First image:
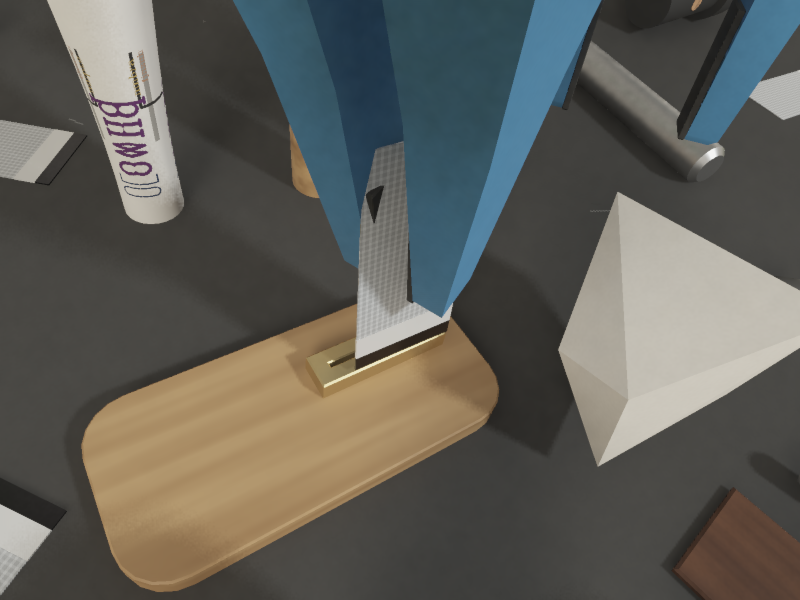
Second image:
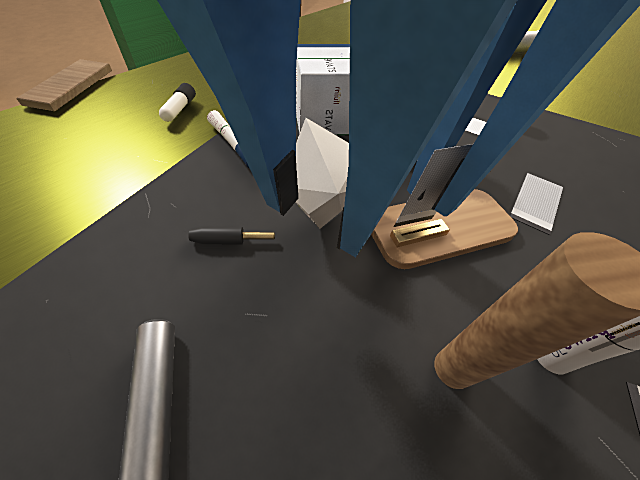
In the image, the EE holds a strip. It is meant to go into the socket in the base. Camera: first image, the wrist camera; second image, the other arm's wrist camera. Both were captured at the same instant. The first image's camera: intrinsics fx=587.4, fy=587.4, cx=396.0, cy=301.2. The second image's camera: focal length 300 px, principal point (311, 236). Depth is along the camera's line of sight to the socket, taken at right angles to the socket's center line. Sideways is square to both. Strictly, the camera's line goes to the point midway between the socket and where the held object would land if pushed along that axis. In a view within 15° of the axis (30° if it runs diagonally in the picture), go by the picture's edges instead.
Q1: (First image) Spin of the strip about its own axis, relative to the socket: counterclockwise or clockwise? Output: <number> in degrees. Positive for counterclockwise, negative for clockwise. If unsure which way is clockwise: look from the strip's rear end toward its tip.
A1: -1
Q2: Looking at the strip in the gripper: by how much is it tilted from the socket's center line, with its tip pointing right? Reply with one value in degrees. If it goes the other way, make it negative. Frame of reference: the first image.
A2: 3
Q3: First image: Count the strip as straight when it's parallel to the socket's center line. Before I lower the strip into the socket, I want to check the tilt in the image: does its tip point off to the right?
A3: Yes
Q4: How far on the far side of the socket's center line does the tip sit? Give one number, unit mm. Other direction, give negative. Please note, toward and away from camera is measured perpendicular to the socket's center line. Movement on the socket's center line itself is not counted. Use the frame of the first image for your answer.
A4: -1.4
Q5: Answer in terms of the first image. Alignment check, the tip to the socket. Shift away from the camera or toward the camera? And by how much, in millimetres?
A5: away, 1.4 mm
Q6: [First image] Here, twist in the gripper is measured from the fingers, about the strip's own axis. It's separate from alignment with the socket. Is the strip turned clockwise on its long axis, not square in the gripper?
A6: yes
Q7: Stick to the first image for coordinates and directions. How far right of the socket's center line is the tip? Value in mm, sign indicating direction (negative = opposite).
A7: 5.5
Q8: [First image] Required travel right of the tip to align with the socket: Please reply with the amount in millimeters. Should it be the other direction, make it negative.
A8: -5.5
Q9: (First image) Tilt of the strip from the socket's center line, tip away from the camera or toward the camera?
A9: toward
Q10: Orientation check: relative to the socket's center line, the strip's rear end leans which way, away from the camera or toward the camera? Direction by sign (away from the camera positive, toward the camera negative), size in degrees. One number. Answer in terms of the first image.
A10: 4
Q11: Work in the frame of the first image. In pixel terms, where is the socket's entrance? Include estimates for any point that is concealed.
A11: (378, 343)
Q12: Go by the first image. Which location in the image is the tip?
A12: (402, 349)
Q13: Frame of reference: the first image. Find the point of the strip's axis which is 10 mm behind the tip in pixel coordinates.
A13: (406, 319)
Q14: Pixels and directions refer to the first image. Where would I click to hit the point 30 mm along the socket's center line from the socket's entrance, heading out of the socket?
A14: (394, 253)
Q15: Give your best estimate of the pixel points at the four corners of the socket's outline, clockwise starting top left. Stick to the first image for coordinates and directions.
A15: (328, 362), (422, 322), (424, 326), (331, 366)
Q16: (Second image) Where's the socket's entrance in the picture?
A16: (421, 229)
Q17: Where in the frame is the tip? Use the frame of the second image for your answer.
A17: (412, 222)
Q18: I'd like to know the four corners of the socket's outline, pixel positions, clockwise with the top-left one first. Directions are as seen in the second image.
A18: (401, 233), (439, 224), (440, 225), (402, 235)
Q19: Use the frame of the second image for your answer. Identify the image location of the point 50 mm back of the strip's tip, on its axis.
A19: (456, 153)
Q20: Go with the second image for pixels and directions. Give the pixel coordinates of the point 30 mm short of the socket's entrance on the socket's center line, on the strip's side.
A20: (442, 190)
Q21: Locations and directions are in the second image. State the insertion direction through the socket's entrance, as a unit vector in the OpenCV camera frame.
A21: [-0.05, 0.61, 0.79]
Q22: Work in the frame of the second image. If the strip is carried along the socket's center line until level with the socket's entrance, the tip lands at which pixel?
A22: (411, 224)
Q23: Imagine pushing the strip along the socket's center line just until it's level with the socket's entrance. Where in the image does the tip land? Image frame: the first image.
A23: (401, 353)
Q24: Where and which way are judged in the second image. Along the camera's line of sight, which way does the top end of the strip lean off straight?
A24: Toward the camera
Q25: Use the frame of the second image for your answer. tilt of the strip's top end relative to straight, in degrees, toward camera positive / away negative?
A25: +3°
